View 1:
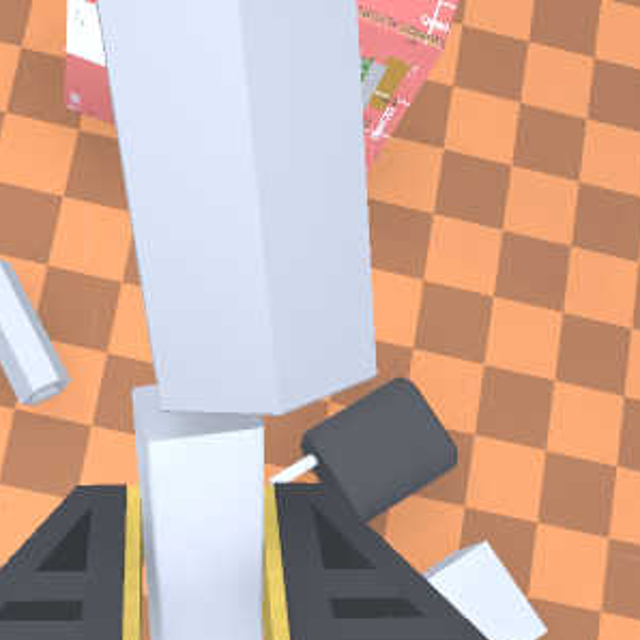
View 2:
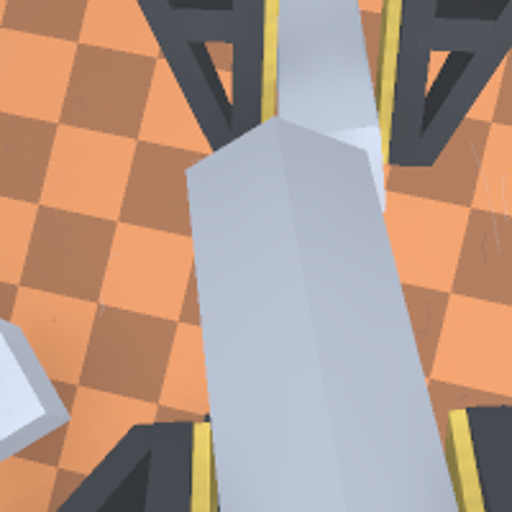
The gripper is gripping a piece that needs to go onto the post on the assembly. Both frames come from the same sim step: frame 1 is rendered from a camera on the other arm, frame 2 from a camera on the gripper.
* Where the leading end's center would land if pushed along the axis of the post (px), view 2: (277, 191)
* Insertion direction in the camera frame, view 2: [0.00, -0.68, 0.73]
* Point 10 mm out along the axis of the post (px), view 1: (191, 290)
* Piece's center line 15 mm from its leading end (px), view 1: (239, 188)
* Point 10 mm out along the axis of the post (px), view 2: (340, 233)
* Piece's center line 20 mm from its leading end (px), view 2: (303, 349)

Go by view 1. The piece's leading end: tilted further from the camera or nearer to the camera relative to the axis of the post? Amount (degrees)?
Nearer, 8°

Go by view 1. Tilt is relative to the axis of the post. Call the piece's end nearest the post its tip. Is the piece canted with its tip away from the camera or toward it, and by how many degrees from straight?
Tip toward the camera, 8°

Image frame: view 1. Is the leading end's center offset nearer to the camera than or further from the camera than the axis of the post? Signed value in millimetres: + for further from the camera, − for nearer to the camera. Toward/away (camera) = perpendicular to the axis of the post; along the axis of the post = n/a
1.9

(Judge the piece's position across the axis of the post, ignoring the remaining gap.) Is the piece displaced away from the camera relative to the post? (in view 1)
Yes

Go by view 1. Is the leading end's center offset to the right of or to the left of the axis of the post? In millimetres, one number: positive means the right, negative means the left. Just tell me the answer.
5.3

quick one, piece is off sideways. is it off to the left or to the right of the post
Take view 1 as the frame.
to the right

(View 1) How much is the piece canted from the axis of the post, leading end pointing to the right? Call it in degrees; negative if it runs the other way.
6

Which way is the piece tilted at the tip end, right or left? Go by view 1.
Right
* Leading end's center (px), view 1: (259, 376)
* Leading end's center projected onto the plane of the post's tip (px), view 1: (259, 394)
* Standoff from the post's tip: 1.6 mm
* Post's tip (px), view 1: (195, 406)
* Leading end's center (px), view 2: (277, 199)
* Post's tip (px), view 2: (333, 176)

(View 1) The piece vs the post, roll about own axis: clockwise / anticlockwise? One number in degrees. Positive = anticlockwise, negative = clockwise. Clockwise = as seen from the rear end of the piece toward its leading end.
-4

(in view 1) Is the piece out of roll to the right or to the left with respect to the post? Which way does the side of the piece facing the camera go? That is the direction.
Left

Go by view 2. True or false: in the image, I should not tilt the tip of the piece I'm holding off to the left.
True

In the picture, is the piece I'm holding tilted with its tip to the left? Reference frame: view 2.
Yes

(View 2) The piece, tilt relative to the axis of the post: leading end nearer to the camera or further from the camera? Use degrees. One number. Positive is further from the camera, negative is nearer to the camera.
-9

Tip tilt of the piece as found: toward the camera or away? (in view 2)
As found, the tip is tilted 9° toward the camera.
